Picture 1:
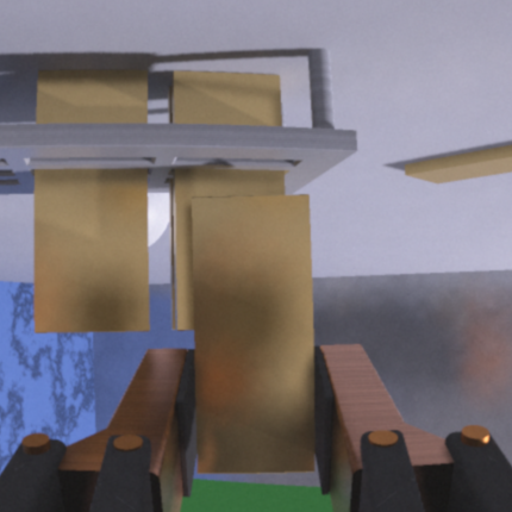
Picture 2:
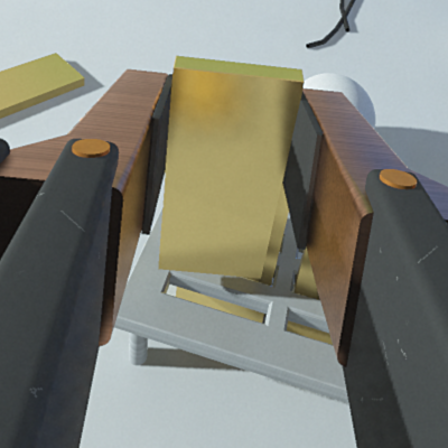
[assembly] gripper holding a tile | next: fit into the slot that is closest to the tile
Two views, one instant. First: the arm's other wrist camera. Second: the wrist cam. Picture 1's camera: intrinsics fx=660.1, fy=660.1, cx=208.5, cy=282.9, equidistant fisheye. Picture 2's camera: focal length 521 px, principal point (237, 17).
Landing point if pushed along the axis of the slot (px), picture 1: (249, 164)
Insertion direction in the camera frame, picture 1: [-0.02, -1.00, 0.05]
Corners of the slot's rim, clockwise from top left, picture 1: (177, 158), (299, 160), (292, 166), (175, 163)
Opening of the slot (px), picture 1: (237, 161)
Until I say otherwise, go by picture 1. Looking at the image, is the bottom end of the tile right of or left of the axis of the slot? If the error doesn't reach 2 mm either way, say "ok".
Right
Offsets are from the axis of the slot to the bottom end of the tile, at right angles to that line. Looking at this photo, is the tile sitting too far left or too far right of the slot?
It's sitting too far right.
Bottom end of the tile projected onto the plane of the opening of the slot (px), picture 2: (207, 284)
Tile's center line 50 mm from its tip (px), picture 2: (232, 113)
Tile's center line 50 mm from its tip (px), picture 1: (255, 421)
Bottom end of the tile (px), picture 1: (250, 197)
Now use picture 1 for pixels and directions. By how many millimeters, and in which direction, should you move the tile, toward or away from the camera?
3.2 mm toward the camera
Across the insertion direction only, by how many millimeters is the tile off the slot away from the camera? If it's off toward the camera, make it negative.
+3.2 mm
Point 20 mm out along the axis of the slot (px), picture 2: (225, 245)
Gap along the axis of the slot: 7.4 mm
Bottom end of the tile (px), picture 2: (210, 266)
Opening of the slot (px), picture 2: (216, 297)
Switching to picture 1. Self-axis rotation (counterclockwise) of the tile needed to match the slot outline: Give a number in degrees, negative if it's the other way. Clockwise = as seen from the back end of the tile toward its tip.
-13
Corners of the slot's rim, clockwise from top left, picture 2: (170, 273), (269, 302), (265, 322), (163, 291)
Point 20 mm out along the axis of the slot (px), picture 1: (239, 252)
